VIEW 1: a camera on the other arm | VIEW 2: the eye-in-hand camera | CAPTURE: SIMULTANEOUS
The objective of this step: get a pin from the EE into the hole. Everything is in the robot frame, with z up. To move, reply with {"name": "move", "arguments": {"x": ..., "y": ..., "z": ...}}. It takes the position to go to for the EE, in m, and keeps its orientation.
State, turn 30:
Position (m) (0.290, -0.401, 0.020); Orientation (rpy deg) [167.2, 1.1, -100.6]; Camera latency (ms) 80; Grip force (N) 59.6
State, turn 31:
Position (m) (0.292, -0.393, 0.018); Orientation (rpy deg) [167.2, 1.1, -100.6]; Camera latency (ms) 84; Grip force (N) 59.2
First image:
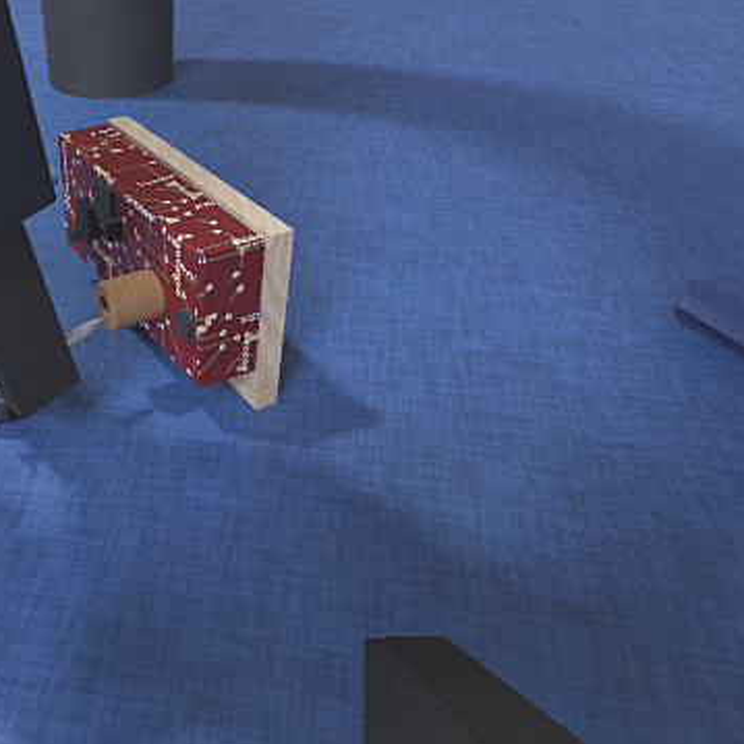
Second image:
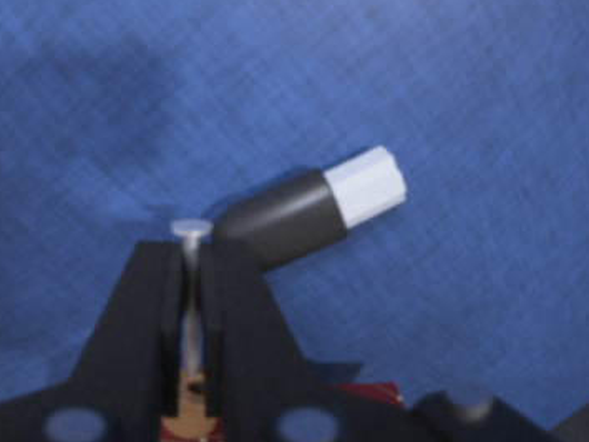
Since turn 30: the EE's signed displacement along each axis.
(0.002, 0.008, -0.002)
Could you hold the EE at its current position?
{"name": "move", "arguments": {"x": 0.292, "y": -0.393, "z": 0.018}}
